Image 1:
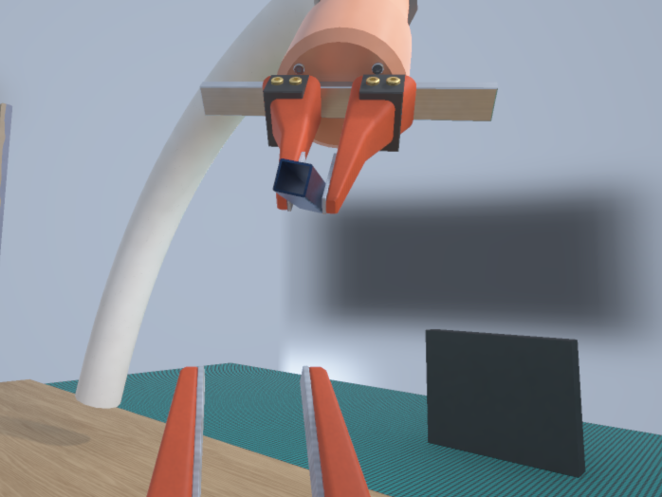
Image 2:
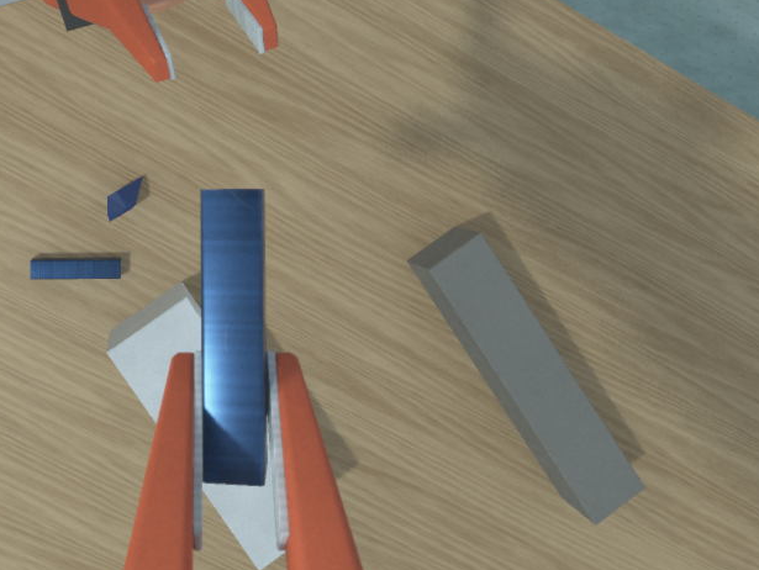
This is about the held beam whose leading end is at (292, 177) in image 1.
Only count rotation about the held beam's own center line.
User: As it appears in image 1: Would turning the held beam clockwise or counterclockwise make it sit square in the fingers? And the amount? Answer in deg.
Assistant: 8 degrees counterclockwise
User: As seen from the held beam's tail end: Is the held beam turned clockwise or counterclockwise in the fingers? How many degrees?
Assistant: 8 degrees counterclockwise
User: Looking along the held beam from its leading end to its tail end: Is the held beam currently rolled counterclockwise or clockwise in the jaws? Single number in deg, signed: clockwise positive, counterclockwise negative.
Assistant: 8
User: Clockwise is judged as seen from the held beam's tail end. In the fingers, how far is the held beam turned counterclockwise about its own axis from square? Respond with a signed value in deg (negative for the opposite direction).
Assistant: 8
